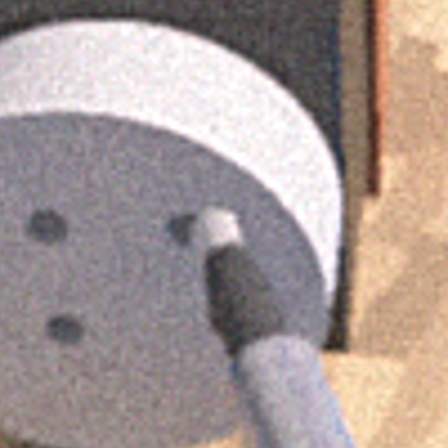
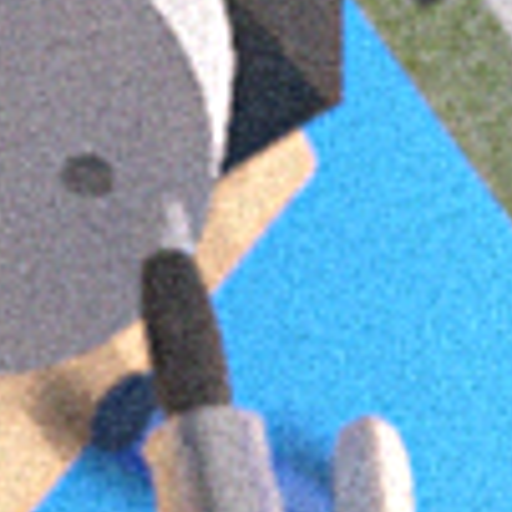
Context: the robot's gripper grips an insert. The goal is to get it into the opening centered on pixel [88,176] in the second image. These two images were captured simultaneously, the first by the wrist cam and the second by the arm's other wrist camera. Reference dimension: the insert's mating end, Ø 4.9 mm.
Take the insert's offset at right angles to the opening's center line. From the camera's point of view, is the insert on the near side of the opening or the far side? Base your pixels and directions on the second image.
The near side.

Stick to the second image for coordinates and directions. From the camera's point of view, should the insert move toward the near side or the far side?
Toward the far side.

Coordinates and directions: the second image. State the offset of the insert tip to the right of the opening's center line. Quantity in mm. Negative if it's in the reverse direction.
+7.1

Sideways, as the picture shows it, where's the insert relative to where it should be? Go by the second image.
Too far right

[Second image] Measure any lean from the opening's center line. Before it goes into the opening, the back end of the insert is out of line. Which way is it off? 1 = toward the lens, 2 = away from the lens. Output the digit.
2

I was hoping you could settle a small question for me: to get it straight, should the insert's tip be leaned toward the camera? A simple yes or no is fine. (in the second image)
No

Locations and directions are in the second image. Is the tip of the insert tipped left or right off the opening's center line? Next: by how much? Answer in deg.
Left, 18.2 degrees

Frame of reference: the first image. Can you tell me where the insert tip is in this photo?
[211, 226]

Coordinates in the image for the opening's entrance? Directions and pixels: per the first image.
[187, 230]

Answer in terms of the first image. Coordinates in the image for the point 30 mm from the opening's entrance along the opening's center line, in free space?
[138, 421]

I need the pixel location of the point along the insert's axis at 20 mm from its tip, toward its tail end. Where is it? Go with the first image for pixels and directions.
[257, 340]

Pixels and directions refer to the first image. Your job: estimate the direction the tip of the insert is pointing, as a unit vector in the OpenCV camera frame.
[-0.37, -0.48, 0.80]

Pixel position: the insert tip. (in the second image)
[156, 211]

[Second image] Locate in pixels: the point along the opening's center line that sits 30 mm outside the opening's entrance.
[35, 374]

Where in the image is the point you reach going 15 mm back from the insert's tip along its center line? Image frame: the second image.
[183, 340]

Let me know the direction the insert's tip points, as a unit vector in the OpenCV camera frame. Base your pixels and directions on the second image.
[-0.23, -0.74, 0.63]

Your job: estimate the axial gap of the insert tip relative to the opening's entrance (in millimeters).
6.1 mm

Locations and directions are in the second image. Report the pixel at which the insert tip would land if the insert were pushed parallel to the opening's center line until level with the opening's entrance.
[162, 176]

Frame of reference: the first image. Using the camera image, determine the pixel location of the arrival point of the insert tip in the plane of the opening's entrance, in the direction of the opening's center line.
[219, 193]
